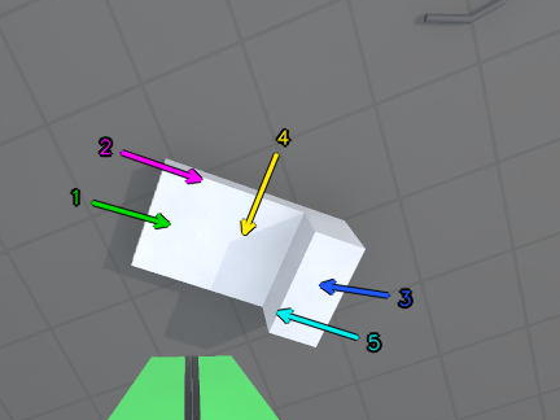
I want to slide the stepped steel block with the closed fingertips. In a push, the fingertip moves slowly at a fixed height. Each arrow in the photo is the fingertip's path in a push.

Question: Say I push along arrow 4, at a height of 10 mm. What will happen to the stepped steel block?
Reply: It slides, and turns counterclockwise by about 25° (seen from above).
